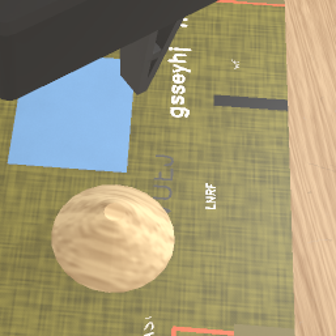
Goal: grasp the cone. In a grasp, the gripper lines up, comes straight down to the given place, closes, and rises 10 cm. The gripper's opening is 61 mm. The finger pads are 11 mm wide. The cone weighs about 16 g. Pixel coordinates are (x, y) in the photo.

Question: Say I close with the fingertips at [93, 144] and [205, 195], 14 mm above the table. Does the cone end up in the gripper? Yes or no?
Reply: No
